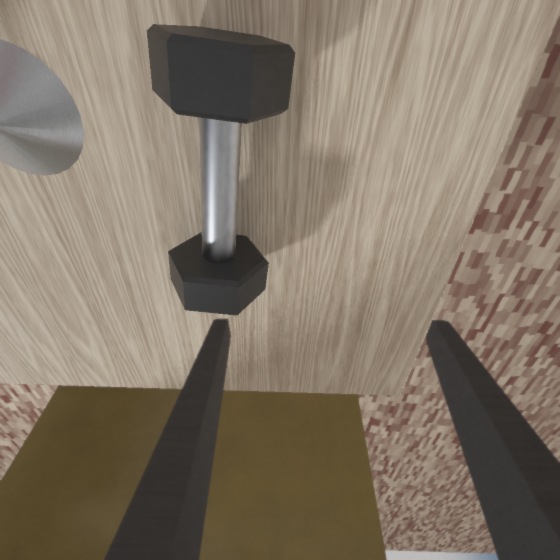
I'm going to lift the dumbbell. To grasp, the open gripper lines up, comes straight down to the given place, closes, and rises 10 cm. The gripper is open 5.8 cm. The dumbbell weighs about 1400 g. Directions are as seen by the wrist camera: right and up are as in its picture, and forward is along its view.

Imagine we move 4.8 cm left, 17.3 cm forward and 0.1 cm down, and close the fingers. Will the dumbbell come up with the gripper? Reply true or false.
false

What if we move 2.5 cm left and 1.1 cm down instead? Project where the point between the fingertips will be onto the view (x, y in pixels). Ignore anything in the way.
[243, 365]

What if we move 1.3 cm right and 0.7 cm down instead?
[372, 352]

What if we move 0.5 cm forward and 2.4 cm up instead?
[326, 246]

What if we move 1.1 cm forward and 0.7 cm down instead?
[323, 344]

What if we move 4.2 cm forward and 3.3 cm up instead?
[314, 233]

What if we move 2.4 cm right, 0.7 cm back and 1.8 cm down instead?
[418, 398]

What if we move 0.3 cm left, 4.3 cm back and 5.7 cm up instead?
[344, 21]

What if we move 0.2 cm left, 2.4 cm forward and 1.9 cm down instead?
[312, 370]
